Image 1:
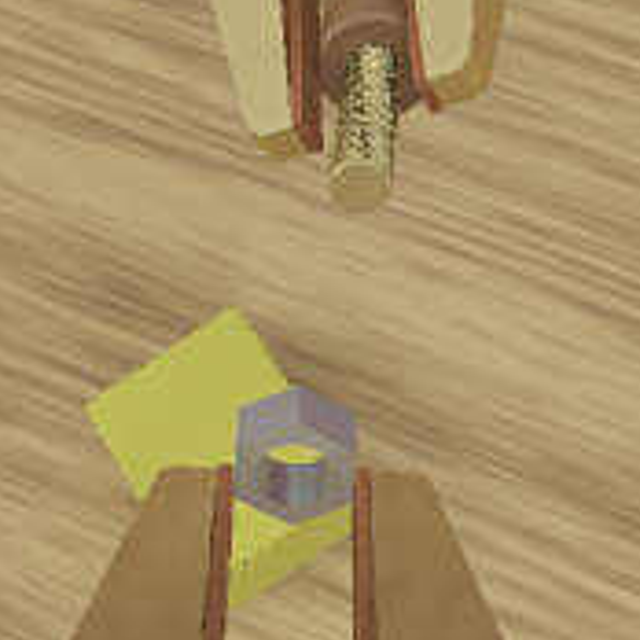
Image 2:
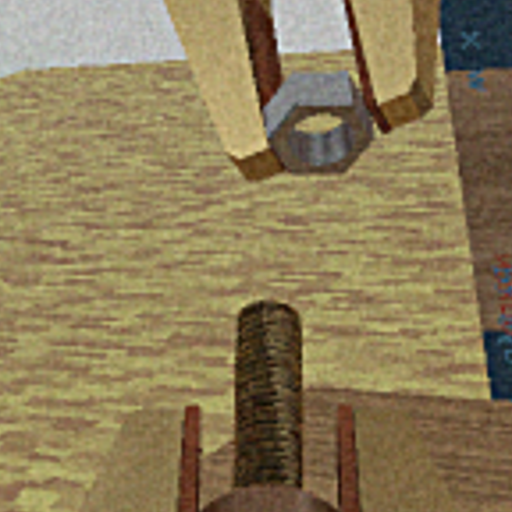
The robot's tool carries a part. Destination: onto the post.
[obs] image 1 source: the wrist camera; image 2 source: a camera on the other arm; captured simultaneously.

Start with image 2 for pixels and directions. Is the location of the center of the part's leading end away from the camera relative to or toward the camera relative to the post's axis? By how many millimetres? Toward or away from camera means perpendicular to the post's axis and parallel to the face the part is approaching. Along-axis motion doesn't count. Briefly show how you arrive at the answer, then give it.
Image 2: leading end at [321, 140], post at [268, 319]
Image 1: leading end at [295, 433], post at [359, 188]
Let g be the gap along the axis, d the offset away from image 2's camera, and s the offset to the right in image 2
s ≈ 5.2 mm
In image 2 it looks 18.3 mm out along the axis: 0.75 g - 0.66 d + 0.01 s = 18.3
In image 1 it looks 20.4 mm out along the axis: 0.54 g + 0.75 d + 0.38 s = 20.4
Solving: g = 28.1 mm, d = 4.3 mm
=> 4.3 mm away
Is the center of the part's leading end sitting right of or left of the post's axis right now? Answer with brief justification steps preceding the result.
Leading end at [321, 140], post at [268, 319]
Gap along the axis ≈ 27.9 mm
Pushed straight on, it lands at [327, 349]
Its miss has a component of 58.1 px right
Scale that way ≈ 11.11 px/mm
Offset = 58.1 / 11.11 = 5.2 mm
=> Right
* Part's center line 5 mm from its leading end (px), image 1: [294, 475]
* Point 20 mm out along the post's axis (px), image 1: [342, 319]
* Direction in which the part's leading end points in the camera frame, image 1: [0.04, -0.66, 0.75]
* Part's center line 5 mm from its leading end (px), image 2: [317, 109]
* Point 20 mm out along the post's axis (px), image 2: [268, 164]
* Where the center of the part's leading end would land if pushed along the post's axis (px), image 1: [323, 241]
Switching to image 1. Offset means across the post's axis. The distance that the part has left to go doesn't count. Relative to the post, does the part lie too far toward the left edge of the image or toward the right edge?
It lies too far toward the left edge.
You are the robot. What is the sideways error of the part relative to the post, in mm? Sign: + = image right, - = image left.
-2.6 mm
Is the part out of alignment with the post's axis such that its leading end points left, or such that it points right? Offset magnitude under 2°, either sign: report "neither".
Left
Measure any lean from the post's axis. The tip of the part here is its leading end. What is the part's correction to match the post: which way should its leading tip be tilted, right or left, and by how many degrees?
Right, 5 degrees
